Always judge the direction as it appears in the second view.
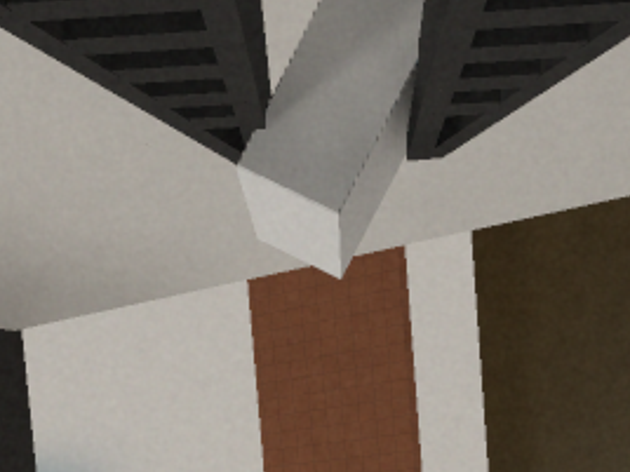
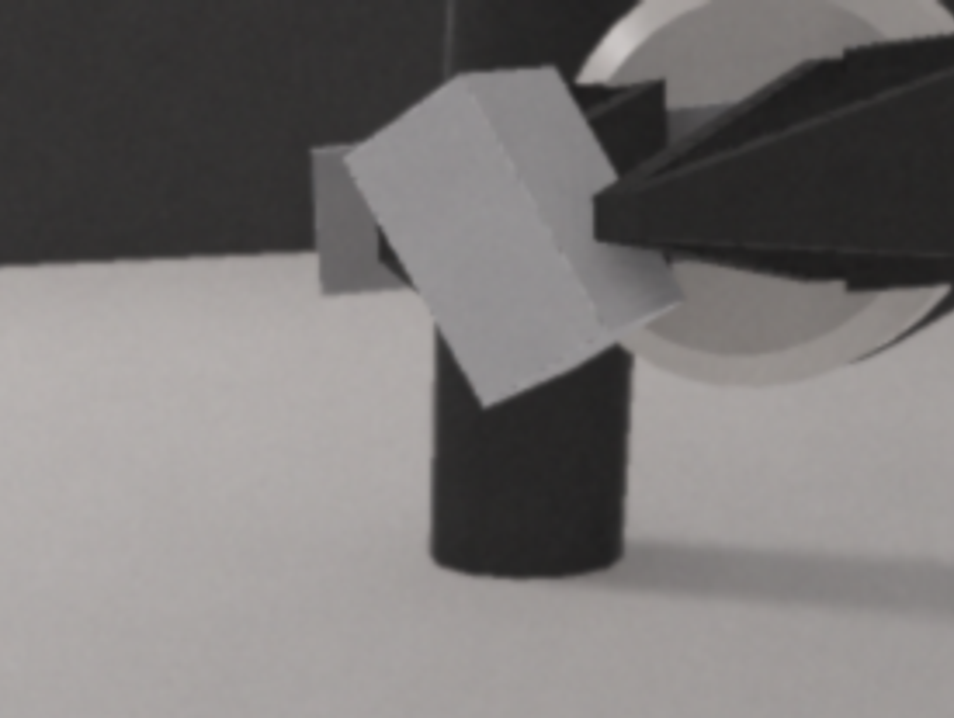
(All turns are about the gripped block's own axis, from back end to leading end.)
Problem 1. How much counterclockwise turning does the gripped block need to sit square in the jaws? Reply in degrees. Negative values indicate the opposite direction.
-27
